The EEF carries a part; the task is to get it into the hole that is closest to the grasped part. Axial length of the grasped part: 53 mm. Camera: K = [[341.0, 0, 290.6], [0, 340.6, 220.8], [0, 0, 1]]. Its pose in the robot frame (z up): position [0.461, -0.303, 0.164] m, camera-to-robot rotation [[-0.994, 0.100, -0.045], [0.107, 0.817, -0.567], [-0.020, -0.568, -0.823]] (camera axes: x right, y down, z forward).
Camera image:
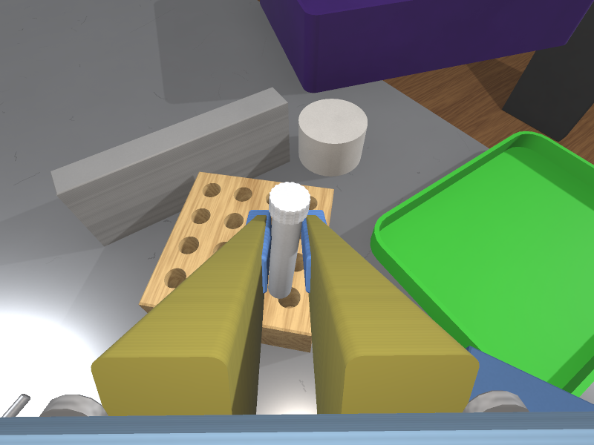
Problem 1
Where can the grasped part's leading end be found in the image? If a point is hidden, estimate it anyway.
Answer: [279, 289]
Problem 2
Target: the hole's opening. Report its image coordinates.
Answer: [289, 297]
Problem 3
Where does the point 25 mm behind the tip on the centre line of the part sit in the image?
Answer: [283, 253]
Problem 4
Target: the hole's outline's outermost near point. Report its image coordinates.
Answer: [290, 308]
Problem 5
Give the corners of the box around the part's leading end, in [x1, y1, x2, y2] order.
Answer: [269, 280, 289, 298]
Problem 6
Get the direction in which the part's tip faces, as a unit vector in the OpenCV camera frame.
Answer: [-0.08, 0.63, 0.77]
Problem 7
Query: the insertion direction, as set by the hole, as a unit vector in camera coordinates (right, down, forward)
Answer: [0.02, 0.57, 0.82]
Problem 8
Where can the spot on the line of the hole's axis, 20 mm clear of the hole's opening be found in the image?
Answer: [287, 276]
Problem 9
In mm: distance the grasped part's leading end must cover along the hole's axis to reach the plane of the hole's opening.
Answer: 12 mm
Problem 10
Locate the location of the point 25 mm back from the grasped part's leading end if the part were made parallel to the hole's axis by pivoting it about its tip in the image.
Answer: [275, 258]
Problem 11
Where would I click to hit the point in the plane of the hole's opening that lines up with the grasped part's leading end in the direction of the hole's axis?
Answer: [280, 301]
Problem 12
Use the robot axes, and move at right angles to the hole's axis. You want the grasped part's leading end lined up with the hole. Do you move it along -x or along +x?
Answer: -x
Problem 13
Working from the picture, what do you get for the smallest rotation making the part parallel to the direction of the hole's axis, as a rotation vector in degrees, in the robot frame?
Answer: [-4, 6, 0]
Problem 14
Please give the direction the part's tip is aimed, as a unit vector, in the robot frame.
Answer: [0.11, 0.07, -0.99]
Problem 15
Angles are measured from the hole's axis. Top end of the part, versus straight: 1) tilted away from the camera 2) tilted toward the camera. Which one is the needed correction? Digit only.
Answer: 2
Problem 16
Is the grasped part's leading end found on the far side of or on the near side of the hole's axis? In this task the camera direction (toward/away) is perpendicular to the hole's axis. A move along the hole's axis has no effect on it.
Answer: near side
